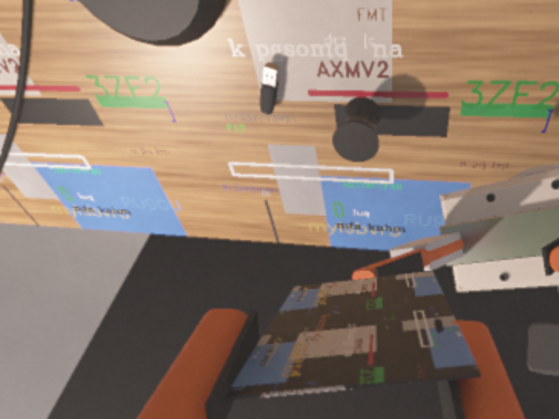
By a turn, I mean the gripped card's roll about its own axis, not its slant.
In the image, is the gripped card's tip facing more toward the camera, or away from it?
away

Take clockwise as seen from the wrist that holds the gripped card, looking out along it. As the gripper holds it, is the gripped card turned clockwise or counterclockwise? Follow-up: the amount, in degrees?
10° counterclockwise

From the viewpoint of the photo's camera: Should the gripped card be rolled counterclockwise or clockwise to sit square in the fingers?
clockwise

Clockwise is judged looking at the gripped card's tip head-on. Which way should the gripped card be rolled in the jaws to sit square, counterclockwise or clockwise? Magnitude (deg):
10° counterclockwise

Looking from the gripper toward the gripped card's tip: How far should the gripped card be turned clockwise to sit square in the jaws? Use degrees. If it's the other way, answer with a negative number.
10
